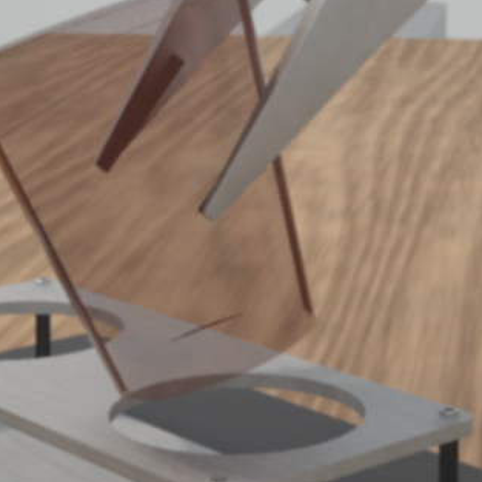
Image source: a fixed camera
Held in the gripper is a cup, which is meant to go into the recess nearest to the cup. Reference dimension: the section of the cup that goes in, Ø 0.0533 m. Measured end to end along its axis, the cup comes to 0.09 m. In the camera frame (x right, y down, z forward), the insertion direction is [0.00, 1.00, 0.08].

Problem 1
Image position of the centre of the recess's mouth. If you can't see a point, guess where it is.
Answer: [237, 411]
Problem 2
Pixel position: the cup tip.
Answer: [216, 352]
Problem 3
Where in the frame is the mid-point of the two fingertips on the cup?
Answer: [149, 190]
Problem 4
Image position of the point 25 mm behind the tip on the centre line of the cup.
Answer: [183, 261]
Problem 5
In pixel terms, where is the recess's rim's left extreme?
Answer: [108, 413]
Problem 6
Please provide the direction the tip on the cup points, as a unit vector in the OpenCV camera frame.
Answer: [0.32, 0.94, 0.10]
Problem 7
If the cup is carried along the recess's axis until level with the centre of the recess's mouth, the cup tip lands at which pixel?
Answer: [216, 403]
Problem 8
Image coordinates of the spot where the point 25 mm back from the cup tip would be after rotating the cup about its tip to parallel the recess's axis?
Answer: [216, 255]
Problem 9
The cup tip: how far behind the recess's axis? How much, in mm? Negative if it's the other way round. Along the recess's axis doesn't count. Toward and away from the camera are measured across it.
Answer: 6
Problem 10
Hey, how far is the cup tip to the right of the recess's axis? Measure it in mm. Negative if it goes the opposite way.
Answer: -5
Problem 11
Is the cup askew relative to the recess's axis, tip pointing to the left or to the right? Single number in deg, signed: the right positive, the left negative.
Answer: 19
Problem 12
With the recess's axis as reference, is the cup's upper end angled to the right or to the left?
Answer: Left
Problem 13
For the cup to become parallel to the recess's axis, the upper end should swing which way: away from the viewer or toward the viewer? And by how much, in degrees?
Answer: 0°
